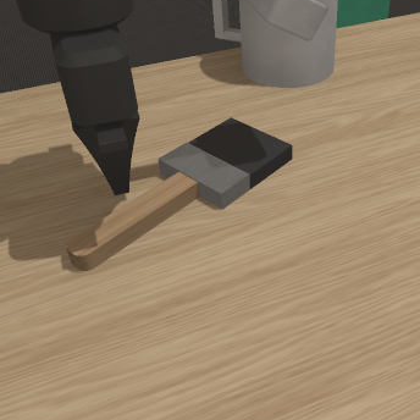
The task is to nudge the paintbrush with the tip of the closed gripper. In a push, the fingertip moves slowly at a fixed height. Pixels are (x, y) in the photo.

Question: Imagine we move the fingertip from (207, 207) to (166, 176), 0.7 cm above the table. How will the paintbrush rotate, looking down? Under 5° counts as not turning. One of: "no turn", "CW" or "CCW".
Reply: CW

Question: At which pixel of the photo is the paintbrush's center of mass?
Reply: (199, 177)

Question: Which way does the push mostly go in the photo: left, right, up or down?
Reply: left
